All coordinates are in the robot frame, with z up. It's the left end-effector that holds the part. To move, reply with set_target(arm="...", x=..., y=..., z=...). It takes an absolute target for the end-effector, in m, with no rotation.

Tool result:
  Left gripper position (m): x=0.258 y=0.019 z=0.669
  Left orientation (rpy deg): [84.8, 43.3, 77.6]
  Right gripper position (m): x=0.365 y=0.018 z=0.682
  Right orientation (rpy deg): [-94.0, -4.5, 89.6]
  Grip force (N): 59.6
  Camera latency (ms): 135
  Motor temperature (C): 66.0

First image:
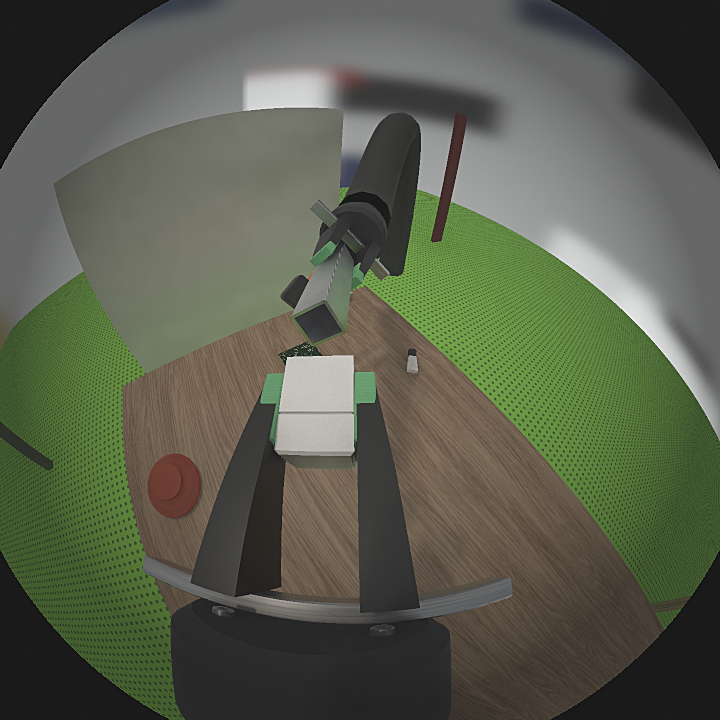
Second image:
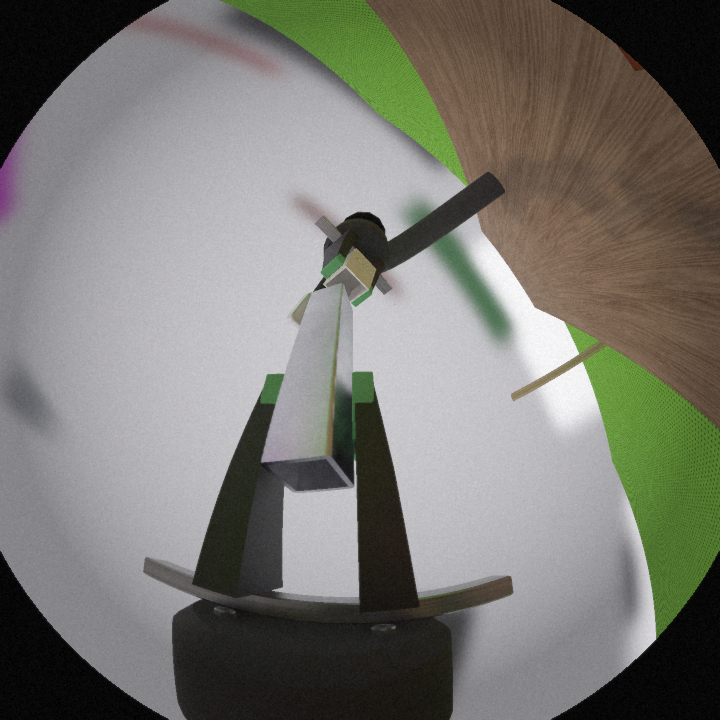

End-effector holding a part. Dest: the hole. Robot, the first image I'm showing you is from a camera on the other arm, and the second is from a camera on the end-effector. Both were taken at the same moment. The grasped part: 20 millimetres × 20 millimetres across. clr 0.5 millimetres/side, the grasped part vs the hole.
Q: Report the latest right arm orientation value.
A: [-94.0, -4.5, 89.6]
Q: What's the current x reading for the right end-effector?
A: 0.365
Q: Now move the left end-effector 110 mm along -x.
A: set_target(arm="left", x=0.148, y=0.019, z=0.669)
